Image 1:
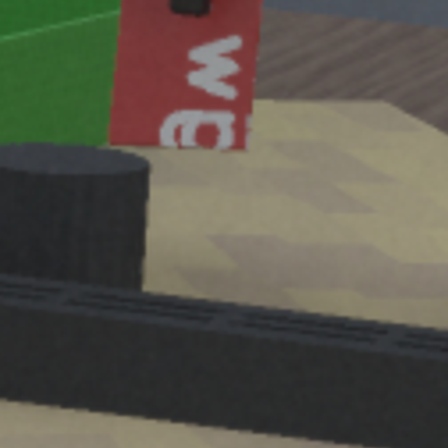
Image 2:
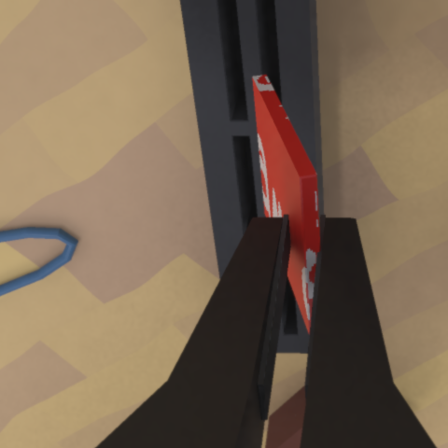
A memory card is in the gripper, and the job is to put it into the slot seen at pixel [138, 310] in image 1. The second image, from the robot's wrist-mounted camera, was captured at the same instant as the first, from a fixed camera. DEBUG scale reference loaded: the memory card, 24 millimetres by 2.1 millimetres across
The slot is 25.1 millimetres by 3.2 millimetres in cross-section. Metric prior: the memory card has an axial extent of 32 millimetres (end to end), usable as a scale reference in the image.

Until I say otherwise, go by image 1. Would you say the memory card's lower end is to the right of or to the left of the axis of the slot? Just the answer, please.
right
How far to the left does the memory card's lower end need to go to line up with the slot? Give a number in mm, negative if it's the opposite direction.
4.8
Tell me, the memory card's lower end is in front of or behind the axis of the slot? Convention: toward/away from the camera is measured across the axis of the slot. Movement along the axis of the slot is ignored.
behind
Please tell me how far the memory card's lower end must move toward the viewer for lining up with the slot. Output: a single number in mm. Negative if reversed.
7.5
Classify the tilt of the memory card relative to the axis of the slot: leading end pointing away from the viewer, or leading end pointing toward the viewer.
toward
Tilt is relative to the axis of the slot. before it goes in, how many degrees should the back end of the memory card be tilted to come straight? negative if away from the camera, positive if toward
+17.8°
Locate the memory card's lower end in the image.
[177, 147]
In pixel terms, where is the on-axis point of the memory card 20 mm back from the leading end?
[189, 31]
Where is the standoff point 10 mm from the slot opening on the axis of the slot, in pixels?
[142, 251]
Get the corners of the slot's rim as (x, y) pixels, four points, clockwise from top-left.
[63, 303], [70, 299], [213, 317], [207, 321]
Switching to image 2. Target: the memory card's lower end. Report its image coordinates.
[265, 147]
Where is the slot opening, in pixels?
[233, 60]
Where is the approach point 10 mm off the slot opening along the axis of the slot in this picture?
[224, 85]
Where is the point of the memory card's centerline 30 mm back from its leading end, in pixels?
[309, 251]
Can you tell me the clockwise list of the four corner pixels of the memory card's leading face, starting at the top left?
[252, 75], [266, 74], [277, 210], [264, 213]
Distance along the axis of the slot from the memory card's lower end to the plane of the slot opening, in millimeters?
26.6 mm
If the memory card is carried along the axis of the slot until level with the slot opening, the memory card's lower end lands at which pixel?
[281, 70]
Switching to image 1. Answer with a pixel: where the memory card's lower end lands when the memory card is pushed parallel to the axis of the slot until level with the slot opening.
[167, 302]
